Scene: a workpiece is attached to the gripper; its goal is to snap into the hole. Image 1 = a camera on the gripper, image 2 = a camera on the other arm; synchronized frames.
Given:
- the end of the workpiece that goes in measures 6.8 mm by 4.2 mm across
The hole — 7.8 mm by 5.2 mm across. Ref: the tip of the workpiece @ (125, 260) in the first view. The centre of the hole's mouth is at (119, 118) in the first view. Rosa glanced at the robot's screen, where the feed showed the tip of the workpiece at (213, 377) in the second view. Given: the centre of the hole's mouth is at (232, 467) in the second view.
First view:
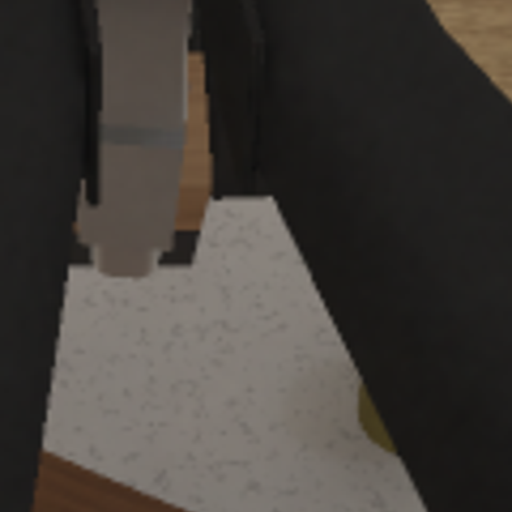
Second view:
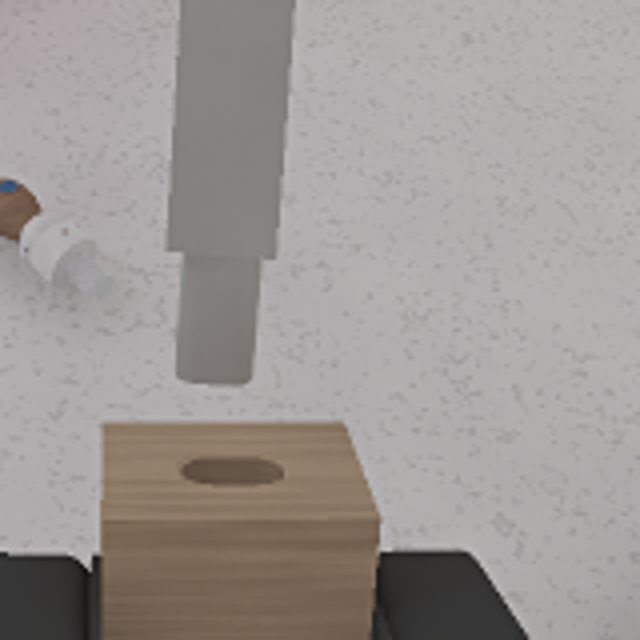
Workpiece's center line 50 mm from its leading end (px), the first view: (138, 29)
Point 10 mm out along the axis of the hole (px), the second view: (238, 343)
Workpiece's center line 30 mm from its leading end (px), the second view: (236, 27)
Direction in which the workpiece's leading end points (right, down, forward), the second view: [-0.05, 0.97, 0.22]
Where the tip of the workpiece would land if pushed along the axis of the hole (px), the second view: (213, 379)
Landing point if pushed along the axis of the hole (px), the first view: (125, 261)
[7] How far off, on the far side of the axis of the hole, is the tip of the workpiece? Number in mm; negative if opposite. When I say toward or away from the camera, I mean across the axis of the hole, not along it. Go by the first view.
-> -17
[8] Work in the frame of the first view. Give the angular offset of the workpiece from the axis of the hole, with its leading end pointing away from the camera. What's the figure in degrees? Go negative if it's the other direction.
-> +1.1
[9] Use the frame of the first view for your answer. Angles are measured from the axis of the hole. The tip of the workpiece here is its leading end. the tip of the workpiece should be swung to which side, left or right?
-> left
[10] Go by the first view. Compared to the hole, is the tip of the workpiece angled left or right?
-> Right.
